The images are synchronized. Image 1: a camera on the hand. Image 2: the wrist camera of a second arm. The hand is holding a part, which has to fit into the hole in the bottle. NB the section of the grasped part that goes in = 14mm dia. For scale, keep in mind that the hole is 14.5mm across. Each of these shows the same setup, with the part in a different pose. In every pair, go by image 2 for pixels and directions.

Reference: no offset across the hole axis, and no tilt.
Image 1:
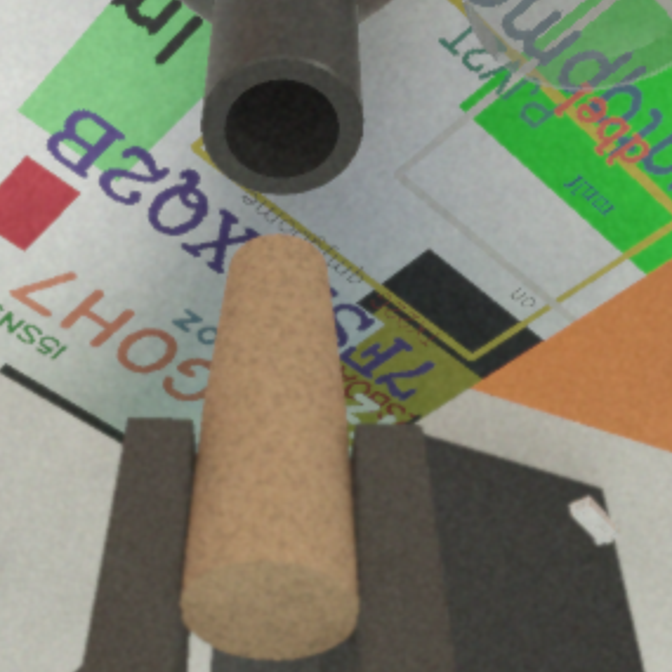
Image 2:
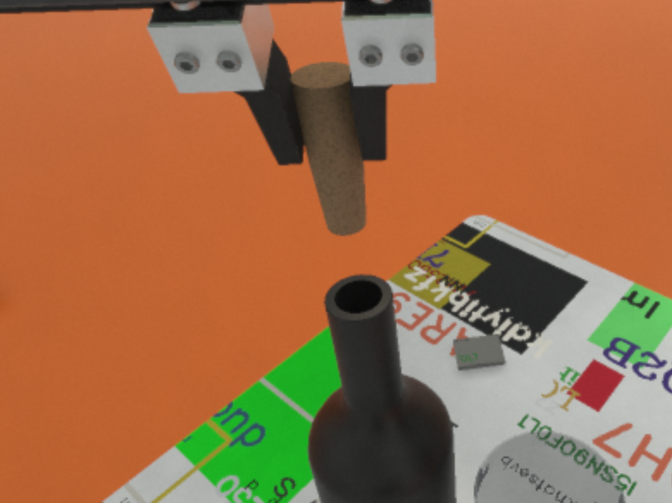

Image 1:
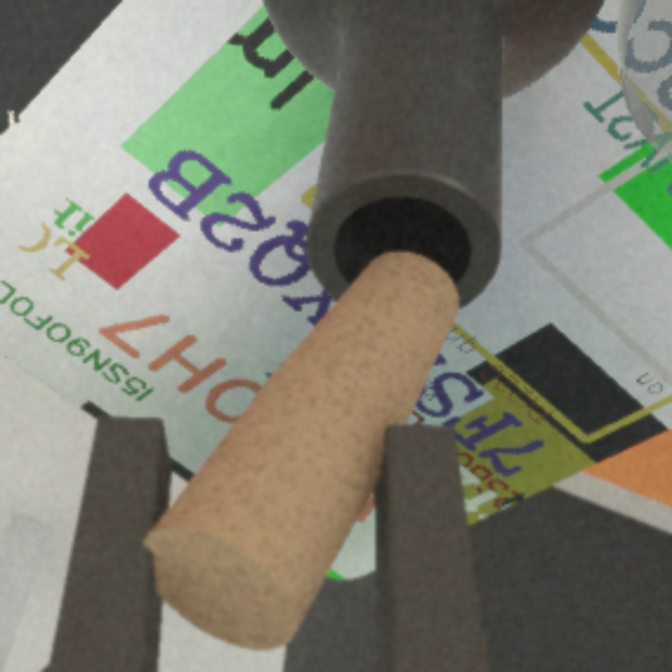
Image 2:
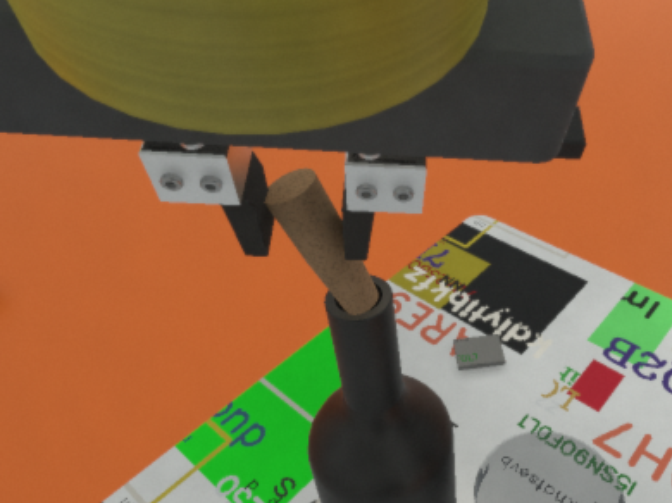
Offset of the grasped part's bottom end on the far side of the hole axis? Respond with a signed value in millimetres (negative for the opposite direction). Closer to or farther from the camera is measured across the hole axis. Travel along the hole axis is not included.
-4
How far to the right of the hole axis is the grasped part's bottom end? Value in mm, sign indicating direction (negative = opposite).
1
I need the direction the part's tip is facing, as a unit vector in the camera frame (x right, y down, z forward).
[0.33, 0.74, 0.58]
